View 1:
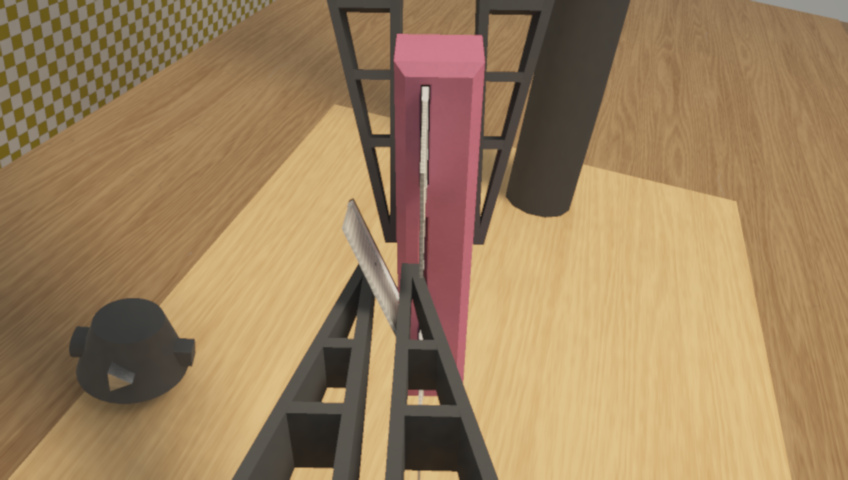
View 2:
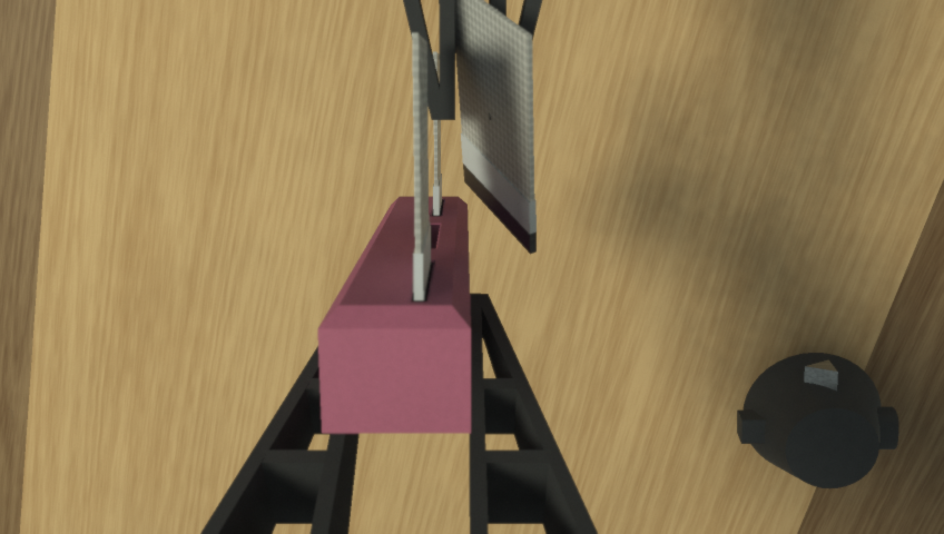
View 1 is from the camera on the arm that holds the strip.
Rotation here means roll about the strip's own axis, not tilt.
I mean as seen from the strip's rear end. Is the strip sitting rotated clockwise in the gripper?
No
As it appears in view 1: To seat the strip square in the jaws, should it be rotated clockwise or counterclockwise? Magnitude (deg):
Clockwise, 25.8 degrees
